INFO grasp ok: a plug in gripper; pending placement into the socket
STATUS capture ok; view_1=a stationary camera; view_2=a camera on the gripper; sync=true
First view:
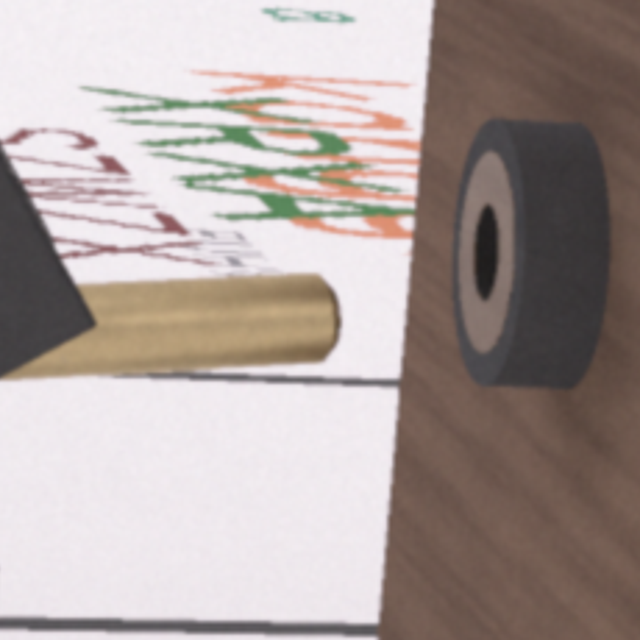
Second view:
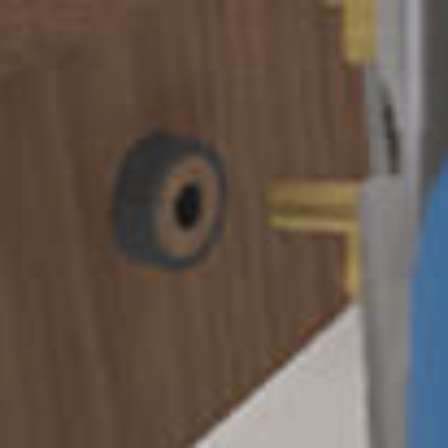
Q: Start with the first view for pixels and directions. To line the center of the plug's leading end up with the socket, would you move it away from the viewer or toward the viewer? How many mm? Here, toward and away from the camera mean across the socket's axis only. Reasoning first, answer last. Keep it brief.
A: The first view: tip at (330,317), socket at (487,252)
The second view: tip at (274,203), socket at (188,206)
Let g be the gap along the axis, d the offset away from the first view's camera, and s the offset downward in the first view
s ≈ 3.1 mm
In the first view it looks 6.7 mm out along the axis: 0.96 g + 0.27 d = 6.7
In the second view it looks -1.9 mm across the axis (down is positive): 0.73 d - 0.69 s = -1.9
Solving: g = 6.9 mm, d = 0.3 mm
So: Toward, 0.3 mm
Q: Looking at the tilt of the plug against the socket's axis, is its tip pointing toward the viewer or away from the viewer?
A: Away
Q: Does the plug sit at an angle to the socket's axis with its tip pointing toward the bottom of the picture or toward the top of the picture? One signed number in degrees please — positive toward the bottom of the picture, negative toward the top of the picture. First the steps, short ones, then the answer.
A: Tip at (330,317)
10 mm back along its center line: (108,328)
If it were straight, that would be at (101,308)
The difference has a component of 20.1 px toward the bottom of the picture
At about 23.43 px/mm, that's 20.1 / 23.43 = 0.9 mm
Its tail end leans asin(0.9 / 10) = 5° that way, so its tip points toward the top of the picture
So: -5
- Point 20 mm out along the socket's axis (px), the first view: (31,231)
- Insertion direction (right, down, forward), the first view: [0.93, 0.02, 0.36]
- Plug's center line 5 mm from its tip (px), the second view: (325,205)
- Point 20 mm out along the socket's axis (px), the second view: (392,250)
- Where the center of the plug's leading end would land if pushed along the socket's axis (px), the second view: (209,189)
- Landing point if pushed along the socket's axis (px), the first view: (482,323)
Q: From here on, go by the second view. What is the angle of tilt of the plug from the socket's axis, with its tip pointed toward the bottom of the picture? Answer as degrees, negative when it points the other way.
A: 8
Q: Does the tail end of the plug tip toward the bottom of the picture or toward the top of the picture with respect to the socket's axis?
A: Up
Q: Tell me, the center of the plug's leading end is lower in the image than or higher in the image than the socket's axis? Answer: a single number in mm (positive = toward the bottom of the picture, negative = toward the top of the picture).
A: -1.9
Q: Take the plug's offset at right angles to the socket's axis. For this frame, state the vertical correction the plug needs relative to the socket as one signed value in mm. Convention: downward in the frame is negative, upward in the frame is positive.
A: -1.9 mm
